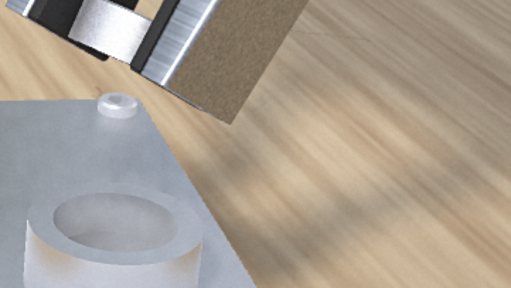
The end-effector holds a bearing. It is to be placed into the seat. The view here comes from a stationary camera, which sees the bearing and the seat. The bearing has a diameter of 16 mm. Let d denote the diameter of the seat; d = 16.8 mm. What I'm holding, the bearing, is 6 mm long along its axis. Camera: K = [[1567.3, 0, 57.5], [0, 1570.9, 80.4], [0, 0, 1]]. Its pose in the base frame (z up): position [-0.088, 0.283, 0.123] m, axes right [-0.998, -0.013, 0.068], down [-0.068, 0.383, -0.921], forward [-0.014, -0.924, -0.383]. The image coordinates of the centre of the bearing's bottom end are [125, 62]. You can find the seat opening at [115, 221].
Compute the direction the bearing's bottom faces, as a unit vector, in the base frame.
[0.35, 0.34, -0.88]
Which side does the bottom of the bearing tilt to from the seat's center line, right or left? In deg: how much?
19 degrees left
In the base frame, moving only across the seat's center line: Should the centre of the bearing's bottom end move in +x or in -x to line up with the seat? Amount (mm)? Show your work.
Move right ≈ 0.6 mm, along [-1.00, 0.06, 0.00]
Move away from the camera ≈ 1.7 mm, along [-0.06, -1.00, 0.00]
x: 0.6 × -1.0 + 1.7 × -0.06 = -0.7 mm
Final answer: 0.7 mm -x
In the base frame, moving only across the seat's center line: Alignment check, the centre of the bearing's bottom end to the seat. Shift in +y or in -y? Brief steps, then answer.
Move right ≈ 0.6 mm, along [-1.00, 0.06, 0.00]
Move away from the camera ≈ 1.7 mm, along [-0.06, -1.00, 0.00]
y: 0.6 × 0.06 + 1.7 × -1.0 = -1.7 mm
Final answer: -y
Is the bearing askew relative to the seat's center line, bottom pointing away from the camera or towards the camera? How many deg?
22 degrees towards
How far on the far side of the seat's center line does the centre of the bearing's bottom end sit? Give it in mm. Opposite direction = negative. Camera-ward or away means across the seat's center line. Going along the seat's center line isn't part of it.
-1.7
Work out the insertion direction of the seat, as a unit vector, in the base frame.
[0.00, 0.00, -1.00]
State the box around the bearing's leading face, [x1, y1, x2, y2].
[68, 36, 183, 88]
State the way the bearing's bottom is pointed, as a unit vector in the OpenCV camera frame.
[-0.41, 0.91, 0.02]
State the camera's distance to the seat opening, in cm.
21.0 cm
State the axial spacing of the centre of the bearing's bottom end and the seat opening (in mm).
23.4
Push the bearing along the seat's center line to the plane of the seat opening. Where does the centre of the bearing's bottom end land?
[110, 226]
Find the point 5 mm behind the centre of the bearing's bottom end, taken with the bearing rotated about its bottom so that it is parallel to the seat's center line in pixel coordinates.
[128, 25]
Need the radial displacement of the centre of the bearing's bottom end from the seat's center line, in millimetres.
1.8
